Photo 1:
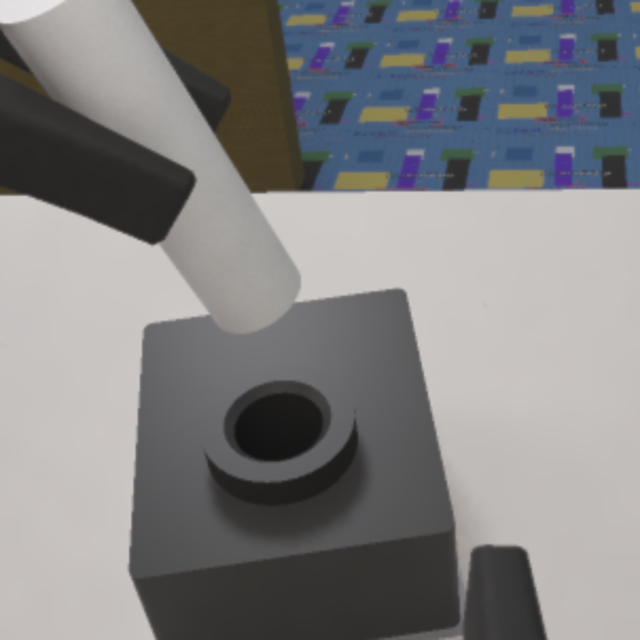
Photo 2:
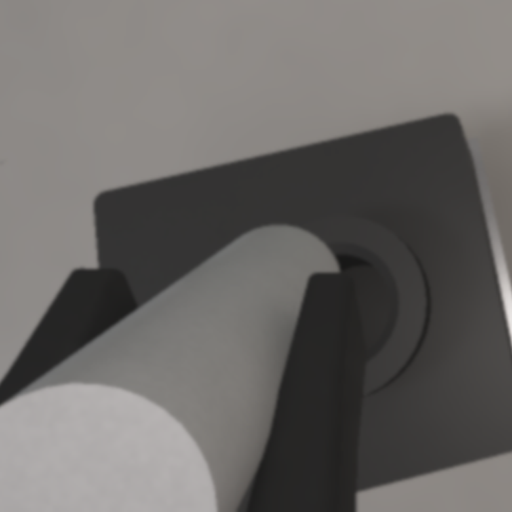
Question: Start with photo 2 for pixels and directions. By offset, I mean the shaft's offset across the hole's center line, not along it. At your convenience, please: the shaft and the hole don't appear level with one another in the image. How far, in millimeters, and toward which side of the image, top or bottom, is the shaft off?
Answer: Toward the top, 0.7 mm
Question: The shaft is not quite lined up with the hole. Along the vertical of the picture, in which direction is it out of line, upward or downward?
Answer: Upward
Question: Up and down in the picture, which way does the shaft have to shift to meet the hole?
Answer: Down
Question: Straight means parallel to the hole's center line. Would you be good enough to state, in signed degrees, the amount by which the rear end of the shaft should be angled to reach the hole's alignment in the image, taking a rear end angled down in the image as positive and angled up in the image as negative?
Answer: -16°
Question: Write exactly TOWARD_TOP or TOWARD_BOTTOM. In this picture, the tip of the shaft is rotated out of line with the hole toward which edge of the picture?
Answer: TOWARD_TOP
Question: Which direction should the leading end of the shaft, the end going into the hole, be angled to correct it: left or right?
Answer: right
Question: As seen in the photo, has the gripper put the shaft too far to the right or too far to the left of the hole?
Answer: It has put it too far to the left.
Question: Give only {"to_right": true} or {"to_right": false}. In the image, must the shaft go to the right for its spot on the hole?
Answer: {"to_right": true}
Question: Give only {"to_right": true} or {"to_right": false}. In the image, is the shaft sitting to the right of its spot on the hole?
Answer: {"to_right": false}
